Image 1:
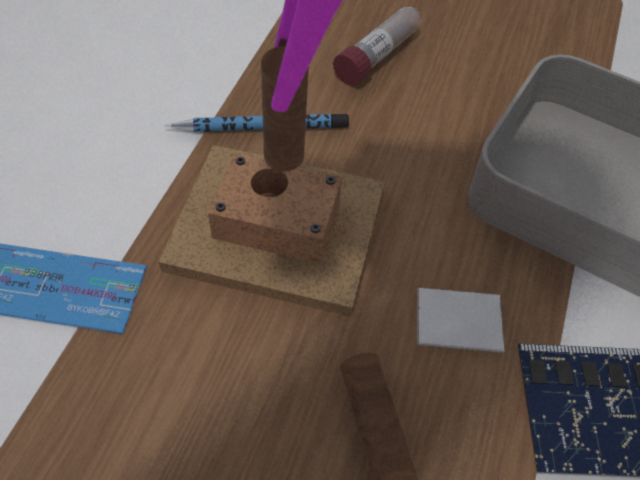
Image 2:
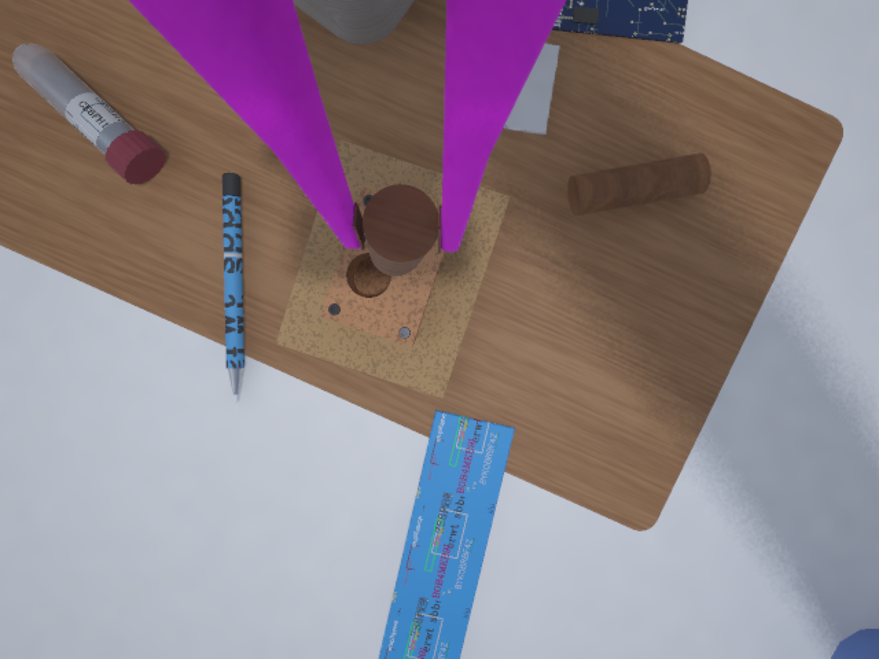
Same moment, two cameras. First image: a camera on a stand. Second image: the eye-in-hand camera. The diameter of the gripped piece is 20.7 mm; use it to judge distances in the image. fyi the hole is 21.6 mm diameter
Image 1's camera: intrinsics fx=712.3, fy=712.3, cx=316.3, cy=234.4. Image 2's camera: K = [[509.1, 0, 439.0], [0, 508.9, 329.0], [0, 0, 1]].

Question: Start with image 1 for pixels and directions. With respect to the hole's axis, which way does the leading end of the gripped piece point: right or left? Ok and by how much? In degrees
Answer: 0 degrees

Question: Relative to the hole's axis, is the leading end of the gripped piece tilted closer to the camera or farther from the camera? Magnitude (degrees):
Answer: 6 degrees farther

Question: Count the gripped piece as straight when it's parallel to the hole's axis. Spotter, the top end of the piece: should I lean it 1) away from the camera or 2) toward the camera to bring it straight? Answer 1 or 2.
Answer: 1

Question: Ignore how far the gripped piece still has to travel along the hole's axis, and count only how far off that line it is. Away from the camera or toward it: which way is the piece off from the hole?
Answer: toward
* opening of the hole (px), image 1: (269,182)
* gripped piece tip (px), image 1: (284,154)
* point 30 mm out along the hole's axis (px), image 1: (268,146)
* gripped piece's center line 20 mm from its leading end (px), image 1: (284,130)
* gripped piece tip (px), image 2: (395,250)
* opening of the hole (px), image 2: (368,275)
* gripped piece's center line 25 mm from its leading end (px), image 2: (397,242)
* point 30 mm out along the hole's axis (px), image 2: (358,271)
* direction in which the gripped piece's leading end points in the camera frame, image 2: [-0.11, -0.05, 0.99]
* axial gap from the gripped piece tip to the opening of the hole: 41.1 mm
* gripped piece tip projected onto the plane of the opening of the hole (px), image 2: (403,259)
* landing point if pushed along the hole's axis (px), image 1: (284,204)

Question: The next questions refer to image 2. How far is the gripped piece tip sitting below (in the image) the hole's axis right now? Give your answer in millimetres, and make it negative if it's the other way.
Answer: -7.6

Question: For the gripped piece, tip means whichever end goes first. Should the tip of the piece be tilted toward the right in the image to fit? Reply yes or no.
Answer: yes

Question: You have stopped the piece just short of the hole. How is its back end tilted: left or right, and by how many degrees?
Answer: Right, 6°

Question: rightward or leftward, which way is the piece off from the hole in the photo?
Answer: rightward

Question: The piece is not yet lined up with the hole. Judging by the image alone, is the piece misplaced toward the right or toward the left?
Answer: Toward the right
